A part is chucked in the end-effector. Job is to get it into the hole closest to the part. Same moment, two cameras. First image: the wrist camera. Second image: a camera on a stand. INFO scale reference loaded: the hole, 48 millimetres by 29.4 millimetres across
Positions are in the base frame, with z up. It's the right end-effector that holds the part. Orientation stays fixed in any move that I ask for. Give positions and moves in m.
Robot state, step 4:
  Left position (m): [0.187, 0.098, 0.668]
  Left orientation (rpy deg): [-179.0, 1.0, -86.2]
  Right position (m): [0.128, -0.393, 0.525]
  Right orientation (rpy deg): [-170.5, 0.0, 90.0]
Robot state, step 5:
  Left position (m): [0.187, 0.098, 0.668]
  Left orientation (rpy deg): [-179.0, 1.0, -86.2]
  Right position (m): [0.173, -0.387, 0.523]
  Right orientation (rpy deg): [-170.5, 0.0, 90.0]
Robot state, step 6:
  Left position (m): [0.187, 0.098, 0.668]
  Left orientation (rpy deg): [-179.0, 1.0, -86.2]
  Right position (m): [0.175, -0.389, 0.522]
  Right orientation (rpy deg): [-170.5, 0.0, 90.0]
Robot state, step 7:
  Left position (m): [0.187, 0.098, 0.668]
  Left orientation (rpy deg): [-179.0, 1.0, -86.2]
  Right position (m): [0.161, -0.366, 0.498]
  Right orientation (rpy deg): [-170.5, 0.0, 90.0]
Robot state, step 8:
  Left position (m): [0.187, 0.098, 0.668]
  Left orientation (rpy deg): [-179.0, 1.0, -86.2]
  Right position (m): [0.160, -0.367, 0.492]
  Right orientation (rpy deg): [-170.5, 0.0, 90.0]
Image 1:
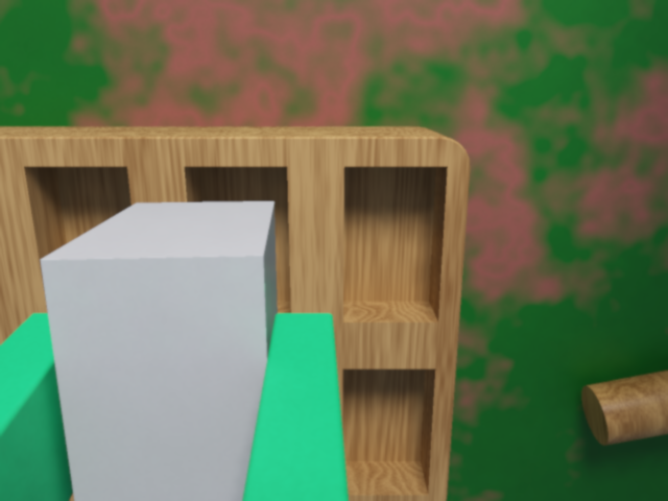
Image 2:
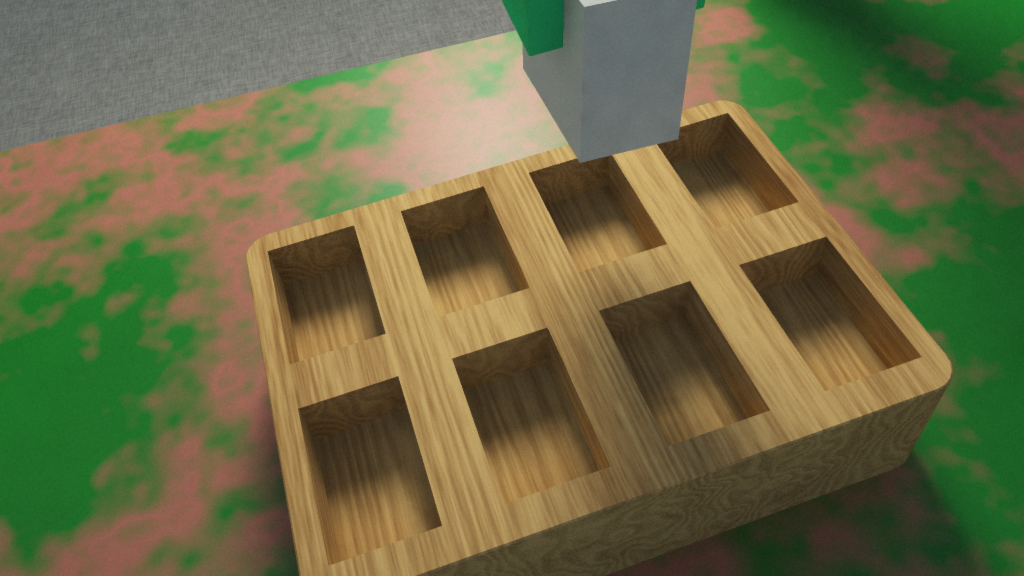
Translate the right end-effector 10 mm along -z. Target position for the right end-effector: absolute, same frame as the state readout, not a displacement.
[0.160, -0.367, 0.482]
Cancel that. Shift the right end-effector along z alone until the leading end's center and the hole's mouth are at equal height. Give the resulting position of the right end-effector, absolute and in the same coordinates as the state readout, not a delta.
[0.160, -0.367, 0.448]
